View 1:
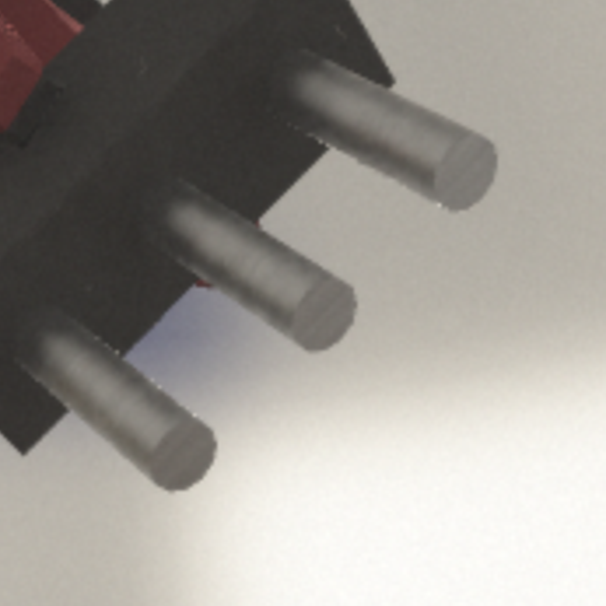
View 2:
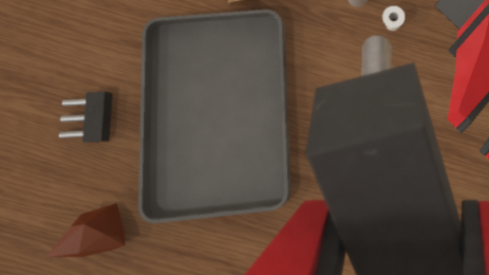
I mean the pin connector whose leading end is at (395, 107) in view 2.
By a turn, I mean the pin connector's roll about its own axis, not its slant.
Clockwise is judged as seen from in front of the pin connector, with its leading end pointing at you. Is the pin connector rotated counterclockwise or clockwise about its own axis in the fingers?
Clockwise
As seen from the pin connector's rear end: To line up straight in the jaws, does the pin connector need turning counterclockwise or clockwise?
Clockwise
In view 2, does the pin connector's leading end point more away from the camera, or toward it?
Away
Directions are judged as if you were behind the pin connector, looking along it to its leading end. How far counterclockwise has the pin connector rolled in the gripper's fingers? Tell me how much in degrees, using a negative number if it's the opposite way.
14
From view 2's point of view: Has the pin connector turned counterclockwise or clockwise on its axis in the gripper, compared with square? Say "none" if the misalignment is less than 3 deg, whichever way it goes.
Counterclockwise
